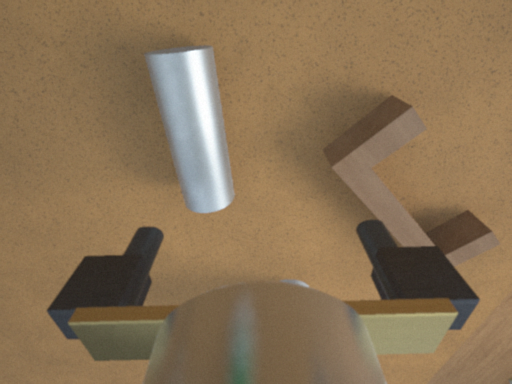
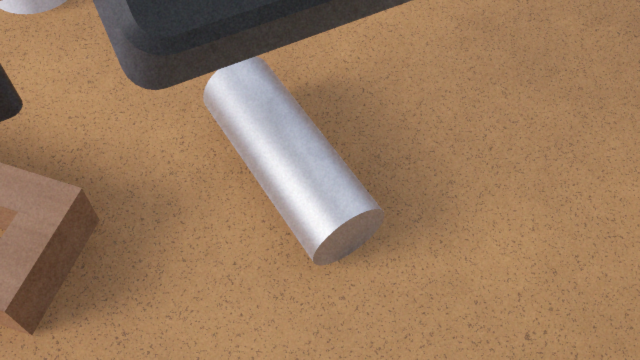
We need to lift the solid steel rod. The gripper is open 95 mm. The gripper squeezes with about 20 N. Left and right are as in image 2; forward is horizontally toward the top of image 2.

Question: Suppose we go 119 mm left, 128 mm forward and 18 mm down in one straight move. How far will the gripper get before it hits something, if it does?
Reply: All the way
